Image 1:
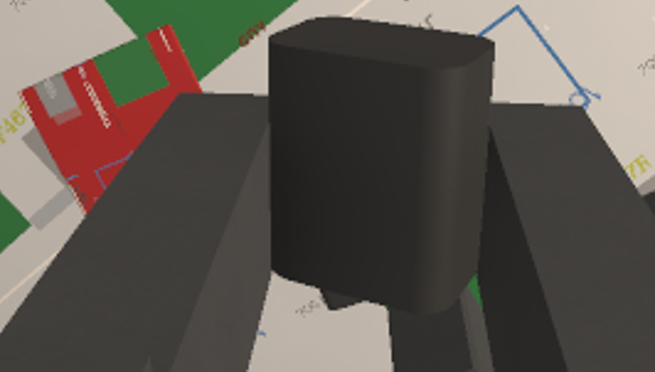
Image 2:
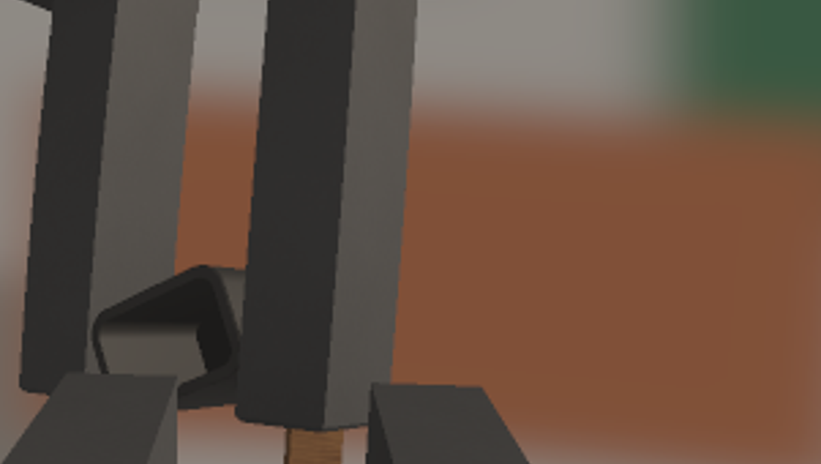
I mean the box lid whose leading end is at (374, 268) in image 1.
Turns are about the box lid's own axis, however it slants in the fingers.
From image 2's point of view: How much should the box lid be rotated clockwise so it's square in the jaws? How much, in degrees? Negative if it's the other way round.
24
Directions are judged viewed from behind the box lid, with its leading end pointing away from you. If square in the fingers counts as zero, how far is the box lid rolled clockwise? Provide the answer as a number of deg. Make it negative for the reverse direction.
24
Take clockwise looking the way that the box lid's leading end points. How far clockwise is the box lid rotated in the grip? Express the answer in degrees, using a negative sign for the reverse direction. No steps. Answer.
24
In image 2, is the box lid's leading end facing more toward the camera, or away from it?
toward
